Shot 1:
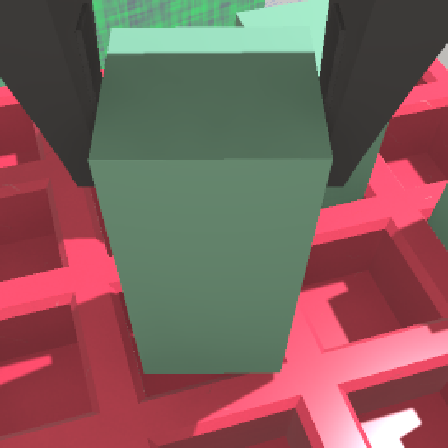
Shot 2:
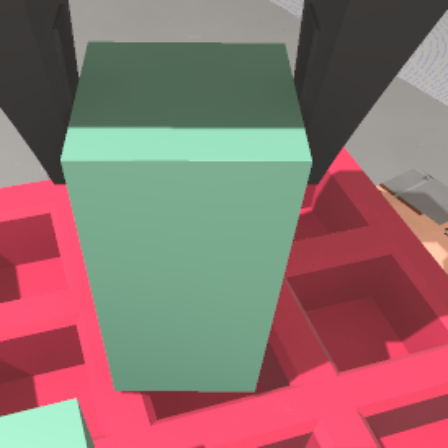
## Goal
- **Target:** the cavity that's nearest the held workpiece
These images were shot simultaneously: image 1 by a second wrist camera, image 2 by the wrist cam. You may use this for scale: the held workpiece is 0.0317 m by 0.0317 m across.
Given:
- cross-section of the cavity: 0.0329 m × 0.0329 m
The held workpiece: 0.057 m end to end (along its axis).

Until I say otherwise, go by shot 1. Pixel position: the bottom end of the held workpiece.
(212, 317)

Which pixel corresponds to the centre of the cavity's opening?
(193, 321)

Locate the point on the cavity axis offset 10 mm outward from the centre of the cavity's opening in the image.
(191, 296)

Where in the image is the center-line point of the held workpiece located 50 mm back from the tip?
(210, 129)

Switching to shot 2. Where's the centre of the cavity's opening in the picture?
(204, 343)

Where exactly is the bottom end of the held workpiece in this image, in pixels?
(184, 335)

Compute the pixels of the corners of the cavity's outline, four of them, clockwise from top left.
(124, 308), (243, 282), (292, 380), (156, 416)

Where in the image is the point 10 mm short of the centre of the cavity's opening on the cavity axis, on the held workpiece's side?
(205, 316)

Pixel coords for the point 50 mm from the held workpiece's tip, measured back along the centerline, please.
(186, 138)

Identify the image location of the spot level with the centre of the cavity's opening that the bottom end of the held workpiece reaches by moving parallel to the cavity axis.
(184, 341)

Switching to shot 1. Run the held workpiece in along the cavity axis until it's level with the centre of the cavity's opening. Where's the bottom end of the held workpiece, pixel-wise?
(212, 323)

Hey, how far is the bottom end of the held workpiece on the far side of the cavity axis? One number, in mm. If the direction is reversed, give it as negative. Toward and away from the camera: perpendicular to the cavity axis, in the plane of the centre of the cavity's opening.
-1

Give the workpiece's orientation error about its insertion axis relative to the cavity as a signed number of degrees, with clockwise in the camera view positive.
17°

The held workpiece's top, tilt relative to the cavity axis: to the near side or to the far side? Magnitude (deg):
0°

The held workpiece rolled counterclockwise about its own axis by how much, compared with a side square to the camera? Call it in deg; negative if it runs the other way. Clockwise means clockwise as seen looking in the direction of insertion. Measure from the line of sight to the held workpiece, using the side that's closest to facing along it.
0
